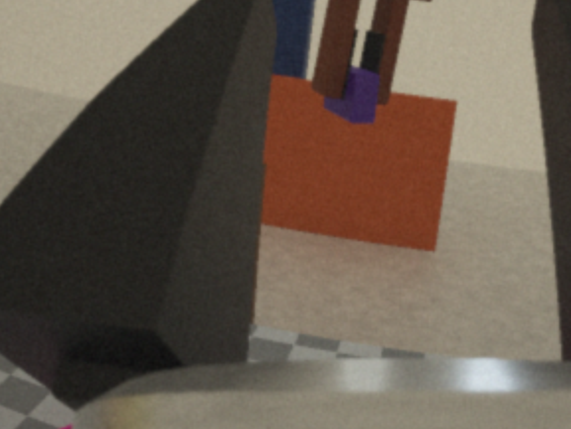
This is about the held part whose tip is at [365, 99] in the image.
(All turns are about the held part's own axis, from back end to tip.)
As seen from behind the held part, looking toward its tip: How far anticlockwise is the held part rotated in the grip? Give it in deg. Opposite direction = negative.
-5
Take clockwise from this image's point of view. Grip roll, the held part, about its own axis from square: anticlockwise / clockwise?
Anticlockwise
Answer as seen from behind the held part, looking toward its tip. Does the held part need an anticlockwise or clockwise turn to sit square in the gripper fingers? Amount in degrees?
Anticlockwise, 5°
